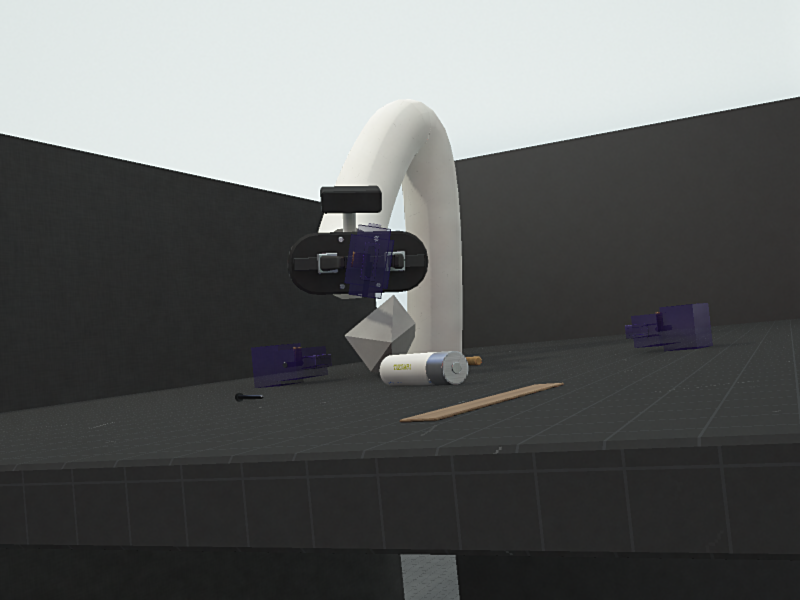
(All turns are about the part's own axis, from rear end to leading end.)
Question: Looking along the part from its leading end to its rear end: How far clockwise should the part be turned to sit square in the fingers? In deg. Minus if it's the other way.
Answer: -10
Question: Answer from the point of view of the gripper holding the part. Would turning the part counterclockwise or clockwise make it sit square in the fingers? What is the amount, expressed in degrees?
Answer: Clockwise, 10°
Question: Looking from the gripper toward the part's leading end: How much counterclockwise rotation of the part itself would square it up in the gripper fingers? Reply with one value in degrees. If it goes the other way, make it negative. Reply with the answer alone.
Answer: -10
